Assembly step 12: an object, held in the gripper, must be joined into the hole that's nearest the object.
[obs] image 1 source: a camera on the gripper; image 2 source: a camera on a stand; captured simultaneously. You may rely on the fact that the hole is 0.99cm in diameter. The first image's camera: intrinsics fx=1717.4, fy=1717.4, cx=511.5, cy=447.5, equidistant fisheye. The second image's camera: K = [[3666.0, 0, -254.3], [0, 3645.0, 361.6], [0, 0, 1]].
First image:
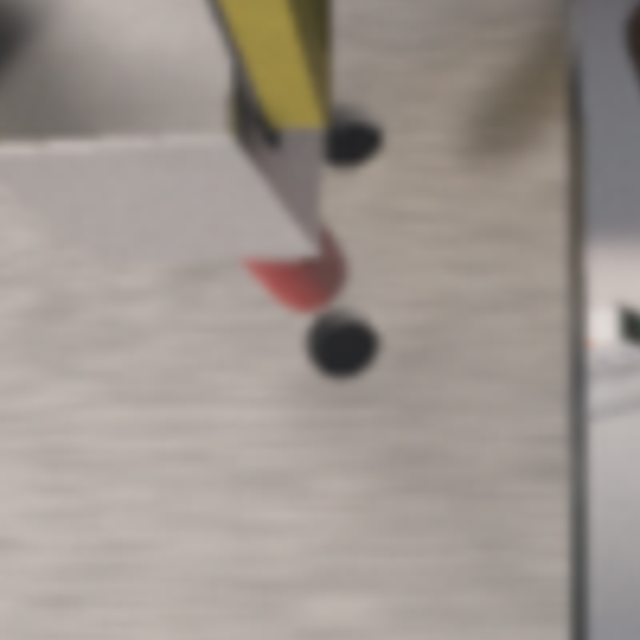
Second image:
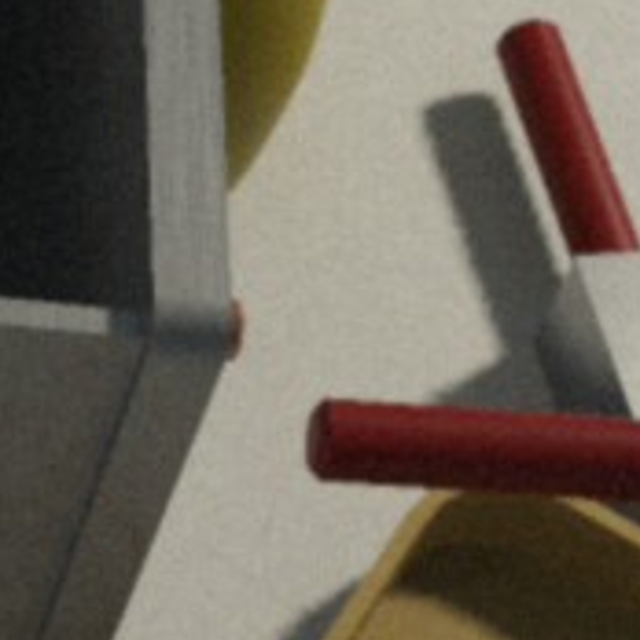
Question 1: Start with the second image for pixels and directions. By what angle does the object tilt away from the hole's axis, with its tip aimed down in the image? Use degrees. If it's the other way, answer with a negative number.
2
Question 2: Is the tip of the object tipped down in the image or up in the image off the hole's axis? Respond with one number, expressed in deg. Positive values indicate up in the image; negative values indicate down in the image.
-2
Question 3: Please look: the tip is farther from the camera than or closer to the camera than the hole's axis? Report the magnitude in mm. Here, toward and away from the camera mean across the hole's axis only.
Farther, 1.9 mm
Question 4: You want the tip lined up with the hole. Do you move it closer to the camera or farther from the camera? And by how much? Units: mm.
Closer, 1.9 mm
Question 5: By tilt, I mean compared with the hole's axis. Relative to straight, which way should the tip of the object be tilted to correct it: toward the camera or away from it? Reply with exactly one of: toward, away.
toward
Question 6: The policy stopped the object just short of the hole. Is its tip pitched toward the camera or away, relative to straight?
Its tip is pitched away from the camera.
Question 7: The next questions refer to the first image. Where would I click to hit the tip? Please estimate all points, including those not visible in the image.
(309, 274)
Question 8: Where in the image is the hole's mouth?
(342, 342)
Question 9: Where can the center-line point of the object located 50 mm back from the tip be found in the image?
(203, 140)
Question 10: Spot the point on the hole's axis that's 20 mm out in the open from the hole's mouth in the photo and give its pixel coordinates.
(314, 299)
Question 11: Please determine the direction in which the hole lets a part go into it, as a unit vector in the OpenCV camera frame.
[0.07, 0.19, 0.98]
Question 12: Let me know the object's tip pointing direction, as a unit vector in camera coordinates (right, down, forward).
[0.07, 0.14, 0.99]
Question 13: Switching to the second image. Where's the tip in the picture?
(311, 439)
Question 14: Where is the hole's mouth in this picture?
(113, 409)
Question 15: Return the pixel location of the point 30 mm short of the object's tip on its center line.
(574, 456)
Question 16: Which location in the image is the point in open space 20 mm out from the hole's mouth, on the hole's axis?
(289, 426)
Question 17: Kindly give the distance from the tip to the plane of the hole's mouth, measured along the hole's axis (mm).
23.1 mm
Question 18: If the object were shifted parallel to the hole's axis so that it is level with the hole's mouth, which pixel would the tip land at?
(109, 418)
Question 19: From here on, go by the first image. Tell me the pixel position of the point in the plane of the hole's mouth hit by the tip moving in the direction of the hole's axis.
(341, 325)
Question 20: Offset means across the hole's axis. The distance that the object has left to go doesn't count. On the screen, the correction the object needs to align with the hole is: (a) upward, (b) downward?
(b) downward
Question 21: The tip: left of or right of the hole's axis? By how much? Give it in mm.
Left, 0.2 mm
